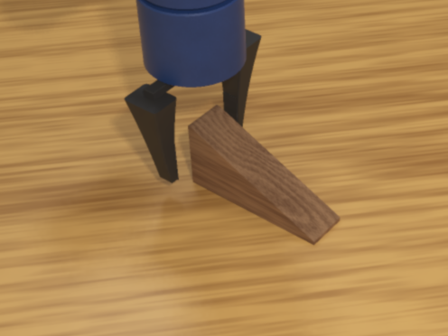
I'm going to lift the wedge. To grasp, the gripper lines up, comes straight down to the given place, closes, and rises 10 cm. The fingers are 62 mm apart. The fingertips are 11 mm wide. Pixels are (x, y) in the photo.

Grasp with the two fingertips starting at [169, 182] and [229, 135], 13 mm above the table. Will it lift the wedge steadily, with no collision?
Yes
